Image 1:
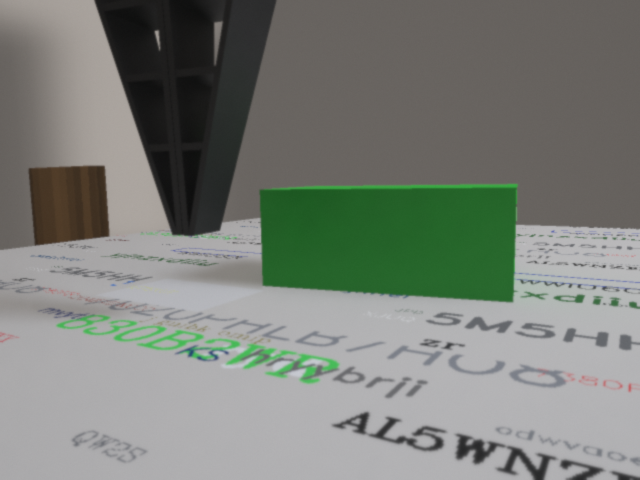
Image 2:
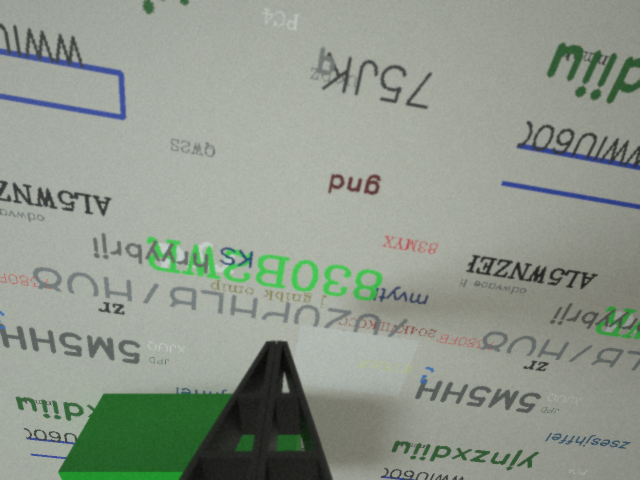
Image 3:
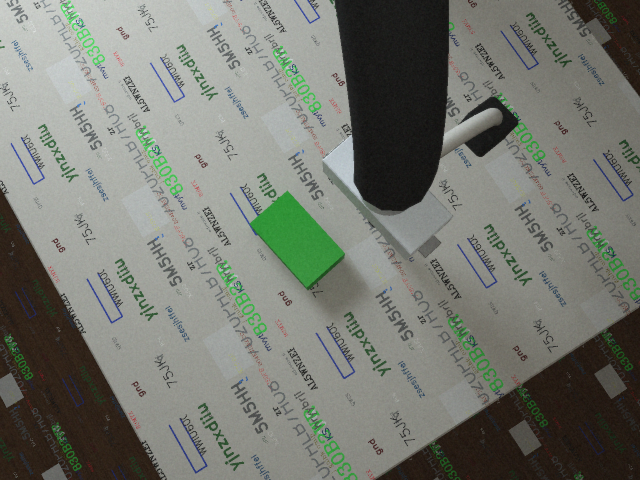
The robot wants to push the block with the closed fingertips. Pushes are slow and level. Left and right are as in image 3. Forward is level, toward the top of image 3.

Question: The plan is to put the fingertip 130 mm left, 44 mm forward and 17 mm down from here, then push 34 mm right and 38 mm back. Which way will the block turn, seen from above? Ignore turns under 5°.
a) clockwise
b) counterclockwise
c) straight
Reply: c
